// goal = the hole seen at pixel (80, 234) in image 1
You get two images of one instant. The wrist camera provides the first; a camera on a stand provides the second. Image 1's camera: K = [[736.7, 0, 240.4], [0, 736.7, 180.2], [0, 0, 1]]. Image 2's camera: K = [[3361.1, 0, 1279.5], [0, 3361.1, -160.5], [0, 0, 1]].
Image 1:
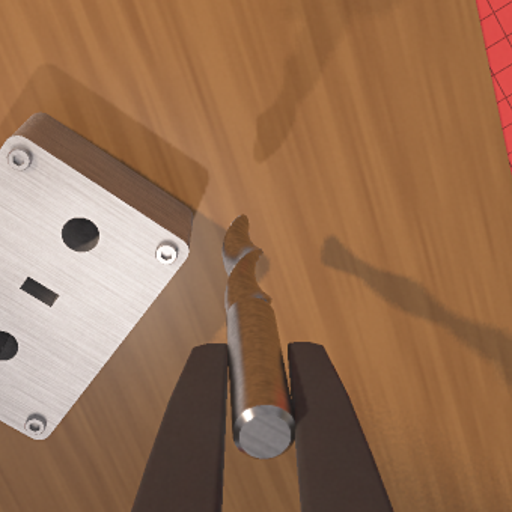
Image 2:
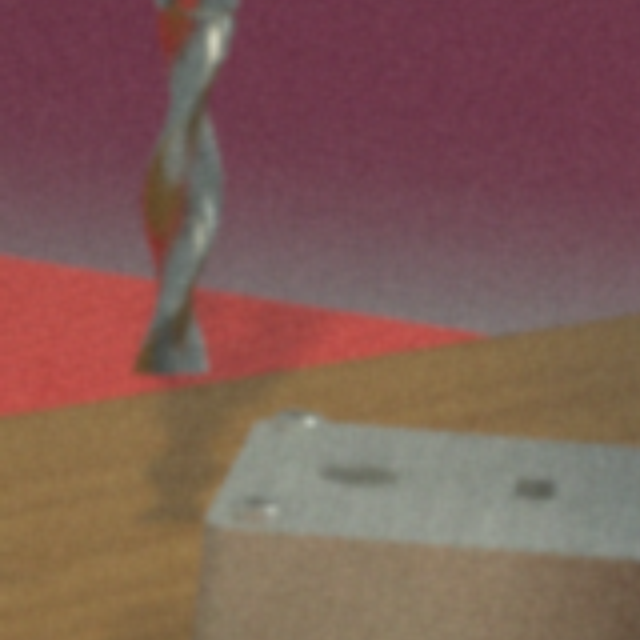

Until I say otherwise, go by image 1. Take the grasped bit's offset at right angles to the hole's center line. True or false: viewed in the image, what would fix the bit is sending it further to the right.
False
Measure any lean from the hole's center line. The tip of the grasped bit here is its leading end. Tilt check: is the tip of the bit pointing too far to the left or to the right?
left
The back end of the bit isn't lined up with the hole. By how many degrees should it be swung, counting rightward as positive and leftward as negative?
-1.7°
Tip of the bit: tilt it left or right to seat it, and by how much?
Right by 1.7°
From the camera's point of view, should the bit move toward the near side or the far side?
Toward the far side.
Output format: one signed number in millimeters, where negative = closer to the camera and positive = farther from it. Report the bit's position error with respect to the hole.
-13
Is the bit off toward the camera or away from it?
toward
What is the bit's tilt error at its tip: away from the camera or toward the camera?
The tip is off by 1.9° away from the camera.
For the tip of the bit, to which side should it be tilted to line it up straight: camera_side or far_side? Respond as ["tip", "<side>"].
["tip", "camera_side"]
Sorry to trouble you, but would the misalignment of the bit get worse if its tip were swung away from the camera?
Yes
